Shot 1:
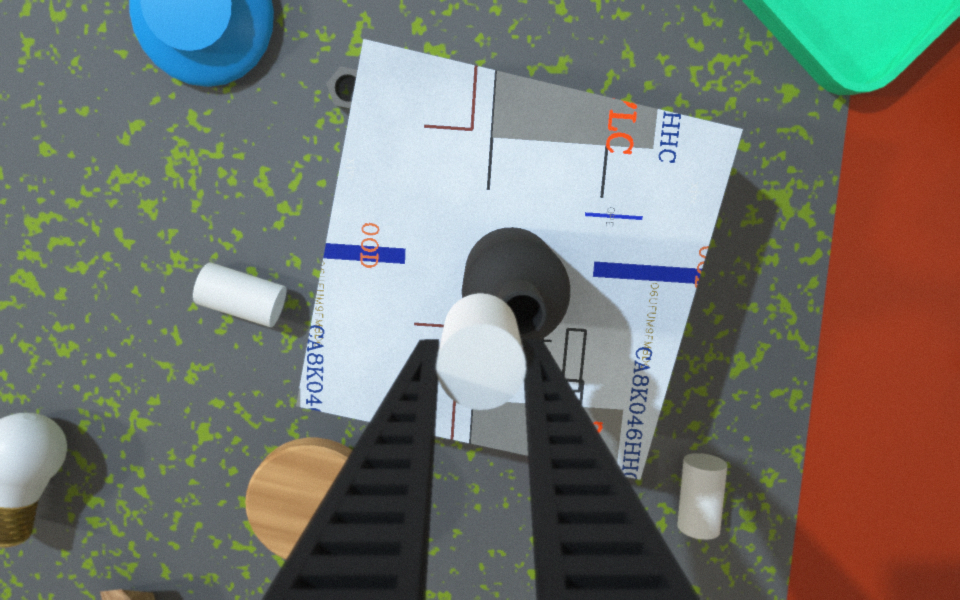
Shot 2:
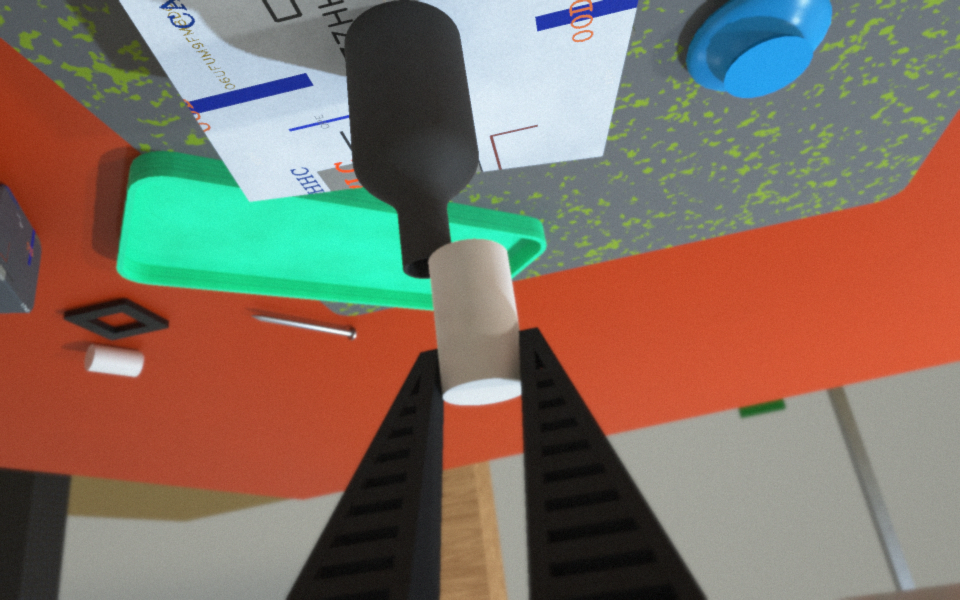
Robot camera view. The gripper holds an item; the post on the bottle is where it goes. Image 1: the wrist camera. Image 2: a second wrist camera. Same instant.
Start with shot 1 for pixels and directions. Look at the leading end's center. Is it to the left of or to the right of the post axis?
left
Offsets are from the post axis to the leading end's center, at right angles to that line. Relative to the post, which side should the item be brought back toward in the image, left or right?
Right
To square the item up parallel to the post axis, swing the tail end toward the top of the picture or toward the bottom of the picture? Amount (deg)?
up, 1°
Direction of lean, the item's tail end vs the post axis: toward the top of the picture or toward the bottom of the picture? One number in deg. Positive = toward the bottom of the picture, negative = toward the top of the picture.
1
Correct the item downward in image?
No
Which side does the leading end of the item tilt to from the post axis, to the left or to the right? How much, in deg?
0°
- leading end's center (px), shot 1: (480, 328)
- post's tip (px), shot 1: (522, 314)
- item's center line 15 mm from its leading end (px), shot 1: (480, 348)
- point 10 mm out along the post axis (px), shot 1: (525, 325)
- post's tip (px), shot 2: (428, 267)
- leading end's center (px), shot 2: (467, 257)
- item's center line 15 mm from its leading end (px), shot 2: (477, 328)
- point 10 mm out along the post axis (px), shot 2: (433, 313)
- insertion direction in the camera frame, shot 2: [-0.13, -0.91, 0.40]
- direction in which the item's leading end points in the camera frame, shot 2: [-0.13, -0.90, 0.41]
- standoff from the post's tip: 1.3 mm
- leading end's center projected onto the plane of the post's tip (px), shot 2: (467, 251)
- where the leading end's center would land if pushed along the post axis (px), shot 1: (480, 327)
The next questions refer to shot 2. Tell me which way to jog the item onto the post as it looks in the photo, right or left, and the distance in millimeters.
Left, 8.0 millimeters
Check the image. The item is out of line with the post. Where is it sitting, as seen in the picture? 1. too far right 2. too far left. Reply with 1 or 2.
1
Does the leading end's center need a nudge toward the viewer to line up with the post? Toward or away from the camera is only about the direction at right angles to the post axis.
no
